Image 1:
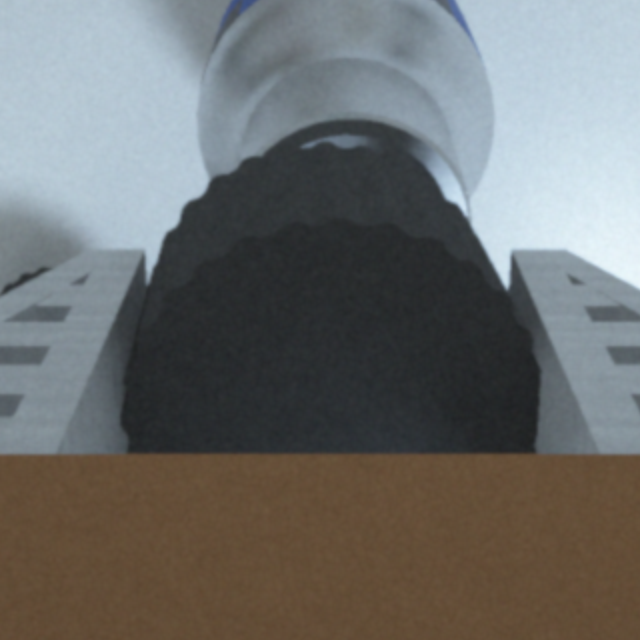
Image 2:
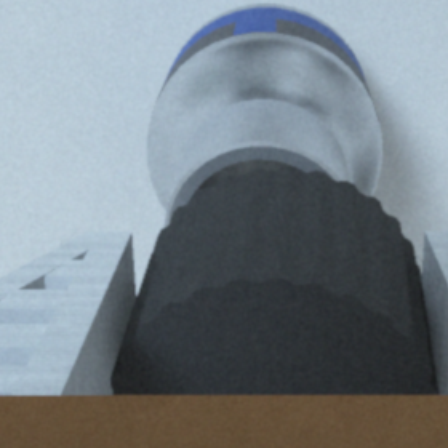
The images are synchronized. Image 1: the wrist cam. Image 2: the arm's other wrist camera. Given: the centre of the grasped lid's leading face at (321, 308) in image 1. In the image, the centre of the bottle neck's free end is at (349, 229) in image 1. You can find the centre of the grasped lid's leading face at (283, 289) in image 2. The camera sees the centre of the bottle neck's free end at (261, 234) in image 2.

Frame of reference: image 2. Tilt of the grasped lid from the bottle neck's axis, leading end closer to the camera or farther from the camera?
closer
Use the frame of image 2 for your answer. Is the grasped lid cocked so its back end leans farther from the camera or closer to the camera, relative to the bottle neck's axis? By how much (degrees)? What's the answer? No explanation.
farther, 6°
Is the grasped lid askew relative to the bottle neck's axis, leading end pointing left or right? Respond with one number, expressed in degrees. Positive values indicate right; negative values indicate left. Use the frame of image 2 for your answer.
+3
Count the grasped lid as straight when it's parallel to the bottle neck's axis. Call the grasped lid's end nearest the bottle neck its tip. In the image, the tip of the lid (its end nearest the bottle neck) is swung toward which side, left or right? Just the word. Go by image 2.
right
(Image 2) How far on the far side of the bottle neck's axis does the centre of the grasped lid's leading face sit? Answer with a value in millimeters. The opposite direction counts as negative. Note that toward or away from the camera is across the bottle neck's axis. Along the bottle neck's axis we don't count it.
-0.4
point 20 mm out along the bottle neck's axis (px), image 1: (354, 336)
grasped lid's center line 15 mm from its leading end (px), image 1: (331, 389)
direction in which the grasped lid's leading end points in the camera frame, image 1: [-0.05, -0.31, 0.95]
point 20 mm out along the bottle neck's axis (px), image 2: (257, 317)
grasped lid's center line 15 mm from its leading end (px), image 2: (275, 382)
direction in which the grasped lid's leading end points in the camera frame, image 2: [0.05, -0.48, 0.88]
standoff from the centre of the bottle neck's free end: 14.7 mm
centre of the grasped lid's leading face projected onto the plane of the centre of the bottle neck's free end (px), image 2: (283, 231)
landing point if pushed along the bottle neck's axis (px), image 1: (321, 233)
